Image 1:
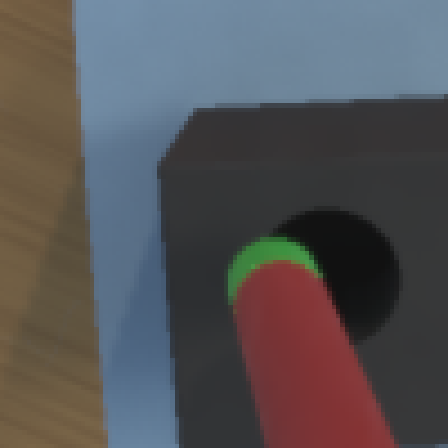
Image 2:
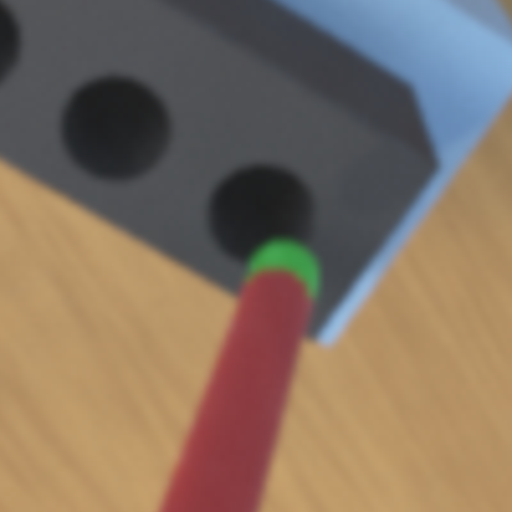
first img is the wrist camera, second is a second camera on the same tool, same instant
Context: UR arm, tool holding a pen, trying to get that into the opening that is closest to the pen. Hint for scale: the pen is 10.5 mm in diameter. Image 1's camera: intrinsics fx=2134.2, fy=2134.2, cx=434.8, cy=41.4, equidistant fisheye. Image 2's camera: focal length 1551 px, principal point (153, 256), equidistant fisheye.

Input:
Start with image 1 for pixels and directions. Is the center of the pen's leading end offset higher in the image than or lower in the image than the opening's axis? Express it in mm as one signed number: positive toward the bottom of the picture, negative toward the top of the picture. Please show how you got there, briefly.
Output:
Leading end at (272, 281), opening at (327, 279)
Gap along the axis ≈ 10.7 mm
Pushed straight in, it lands at (278, 261)
Its miss has a component of 18.4 px toward the top of the picture
Scale that way ≈ 8.09 px/mm
Offset = 18.4 / 8.09 = 2.3 mm
Answer: -2.3
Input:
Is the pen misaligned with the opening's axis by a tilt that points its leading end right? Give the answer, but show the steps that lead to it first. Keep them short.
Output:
Leading end at (272, 281)
50 mm back along its center line: (313, 398)
If it were straight, that would be at (237, 405)
The difference has a component of 75.5 px right
At about 10.79 px/mm, that's 75.5 / 10.79 = 7.0 mm
Its rear end leans asin(7.0 / 50) = 8° that way, so its leading end points left
Answer: no
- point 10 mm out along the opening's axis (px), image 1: (324, 299)
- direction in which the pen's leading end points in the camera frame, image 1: [-0.15, -0.11, 0.98]
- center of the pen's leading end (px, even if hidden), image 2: (284, 273)
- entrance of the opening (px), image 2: (262, 216)
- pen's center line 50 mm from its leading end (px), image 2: (243, 404)
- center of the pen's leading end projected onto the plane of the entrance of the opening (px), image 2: (283, 246)
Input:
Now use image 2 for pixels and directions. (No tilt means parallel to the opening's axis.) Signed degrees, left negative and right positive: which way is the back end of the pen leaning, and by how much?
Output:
-7°
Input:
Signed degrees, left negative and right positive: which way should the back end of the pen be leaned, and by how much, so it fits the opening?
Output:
+7°
